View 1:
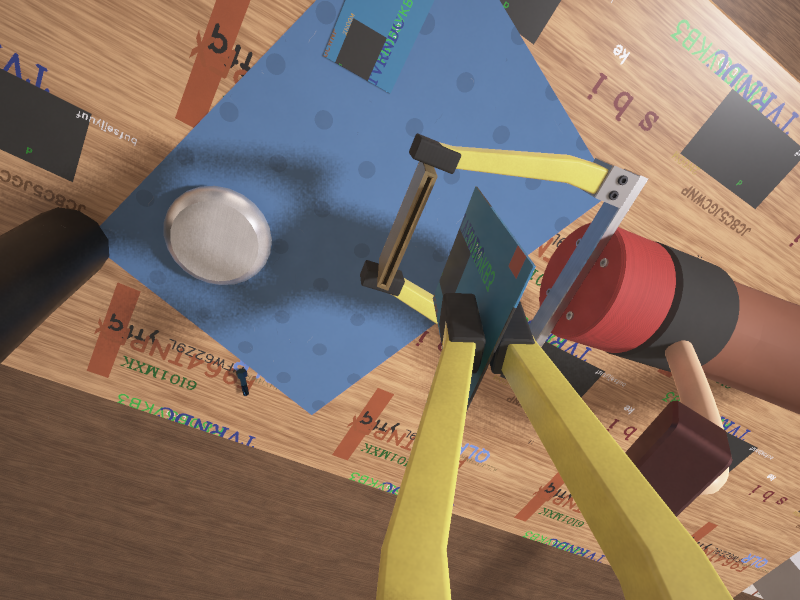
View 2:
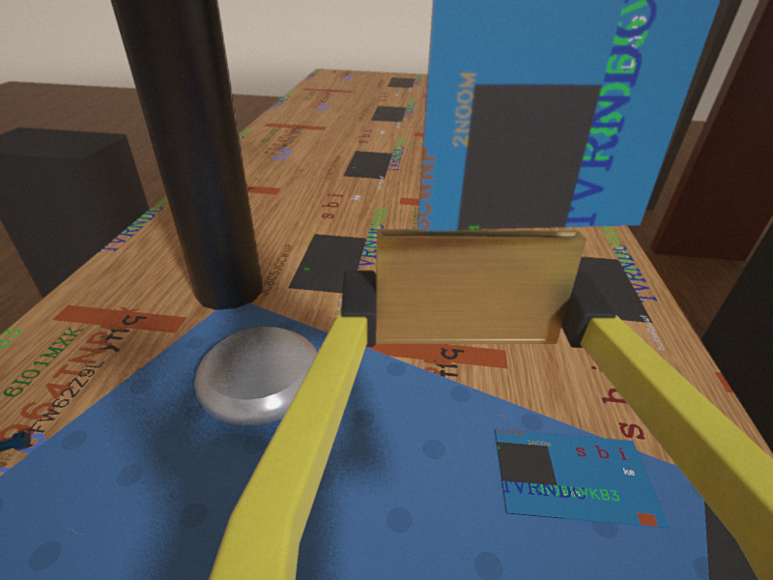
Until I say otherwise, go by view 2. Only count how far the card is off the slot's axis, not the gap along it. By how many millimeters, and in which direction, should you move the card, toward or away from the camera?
17.0 mm away from the camera
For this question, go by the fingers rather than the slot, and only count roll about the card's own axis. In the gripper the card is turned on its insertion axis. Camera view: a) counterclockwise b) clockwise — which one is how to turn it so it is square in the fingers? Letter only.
a
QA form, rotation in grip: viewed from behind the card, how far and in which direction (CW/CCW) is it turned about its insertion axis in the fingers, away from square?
14° CW
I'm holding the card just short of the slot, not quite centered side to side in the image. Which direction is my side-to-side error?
Rightward.
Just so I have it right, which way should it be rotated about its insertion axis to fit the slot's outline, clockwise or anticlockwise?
Clockwise
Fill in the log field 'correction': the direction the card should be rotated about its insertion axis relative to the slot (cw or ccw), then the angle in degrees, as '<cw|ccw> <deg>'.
cw 5
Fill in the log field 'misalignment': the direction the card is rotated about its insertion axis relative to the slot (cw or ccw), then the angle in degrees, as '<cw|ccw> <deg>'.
ccw 5
